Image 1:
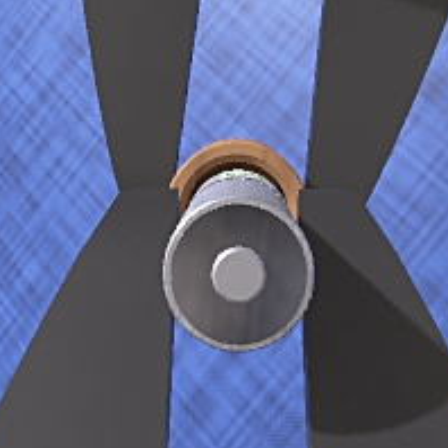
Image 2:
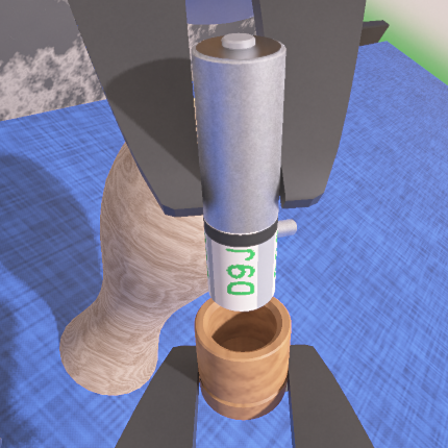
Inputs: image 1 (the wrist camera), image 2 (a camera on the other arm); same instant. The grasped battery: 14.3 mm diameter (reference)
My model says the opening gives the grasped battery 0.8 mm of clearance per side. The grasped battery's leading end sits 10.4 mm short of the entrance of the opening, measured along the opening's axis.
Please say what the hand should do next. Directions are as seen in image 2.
It's lined up and straight, so push it straight in.
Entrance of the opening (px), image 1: (236, 214)
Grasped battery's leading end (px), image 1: (238, 221)
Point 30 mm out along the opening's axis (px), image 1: (236, 237)
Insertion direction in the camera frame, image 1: [0.01, 0.15, 0.99]
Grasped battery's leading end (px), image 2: (241, 288)
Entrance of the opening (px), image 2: (242, 320)
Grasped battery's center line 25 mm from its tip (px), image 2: (240, 188)
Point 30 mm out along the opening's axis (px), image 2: (241, 212)
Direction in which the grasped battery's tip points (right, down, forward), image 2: [0.01, 0.79, 0.61]
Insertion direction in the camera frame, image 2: [0.01, 0.79, 0.61]
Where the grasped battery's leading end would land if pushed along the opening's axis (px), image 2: (241, 321)
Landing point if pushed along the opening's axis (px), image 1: (238, 214)
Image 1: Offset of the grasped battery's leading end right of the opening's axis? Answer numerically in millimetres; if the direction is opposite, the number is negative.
0.2
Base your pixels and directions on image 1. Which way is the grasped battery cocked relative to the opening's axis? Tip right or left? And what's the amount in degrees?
0°
